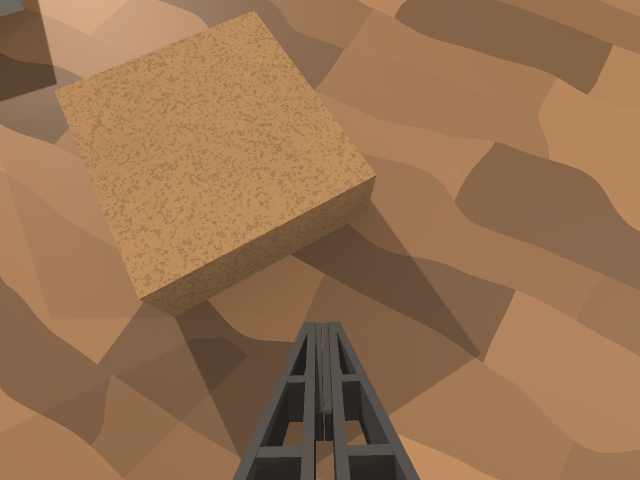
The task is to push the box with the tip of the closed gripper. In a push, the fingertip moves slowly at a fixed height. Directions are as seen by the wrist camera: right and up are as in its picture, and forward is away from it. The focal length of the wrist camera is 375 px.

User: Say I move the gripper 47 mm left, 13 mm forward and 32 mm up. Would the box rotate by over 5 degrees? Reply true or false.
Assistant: true
